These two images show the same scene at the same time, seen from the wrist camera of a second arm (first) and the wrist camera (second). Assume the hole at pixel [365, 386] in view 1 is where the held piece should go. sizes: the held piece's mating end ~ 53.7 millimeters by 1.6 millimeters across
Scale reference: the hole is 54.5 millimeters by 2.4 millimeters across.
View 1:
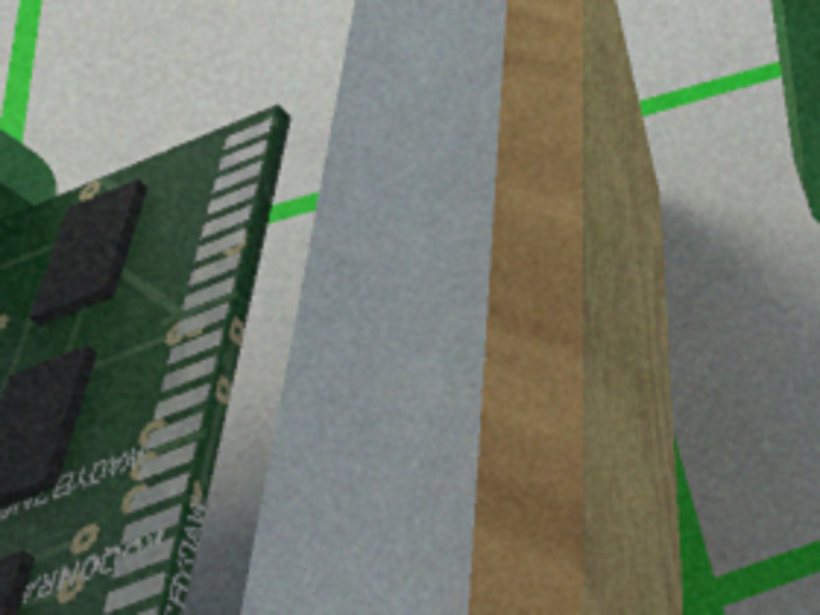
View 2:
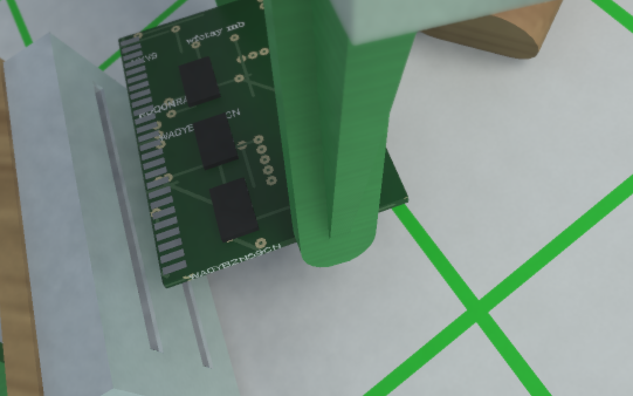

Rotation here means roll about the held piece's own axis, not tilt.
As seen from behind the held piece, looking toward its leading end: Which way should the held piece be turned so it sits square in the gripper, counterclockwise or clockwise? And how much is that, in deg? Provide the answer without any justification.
Clockwise, 2°
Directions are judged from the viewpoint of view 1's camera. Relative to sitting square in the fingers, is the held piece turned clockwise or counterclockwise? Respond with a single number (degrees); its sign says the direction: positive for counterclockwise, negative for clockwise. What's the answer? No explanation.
-2
